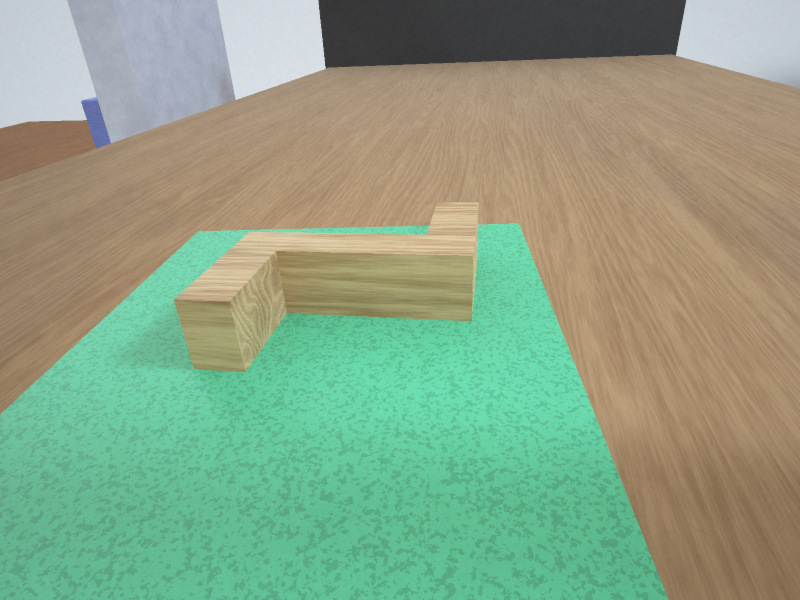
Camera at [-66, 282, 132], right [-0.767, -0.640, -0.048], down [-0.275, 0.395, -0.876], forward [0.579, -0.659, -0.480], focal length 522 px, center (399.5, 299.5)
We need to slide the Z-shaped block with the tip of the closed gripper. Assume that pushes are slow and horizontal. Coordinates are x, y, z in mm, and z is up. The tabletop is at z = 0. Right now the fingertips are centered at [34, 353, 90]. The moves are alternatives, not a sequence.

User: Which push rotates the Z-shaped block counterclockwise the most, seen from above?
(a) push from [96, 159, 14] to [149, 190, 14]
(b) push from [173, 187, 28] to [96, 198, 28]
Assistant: (b)
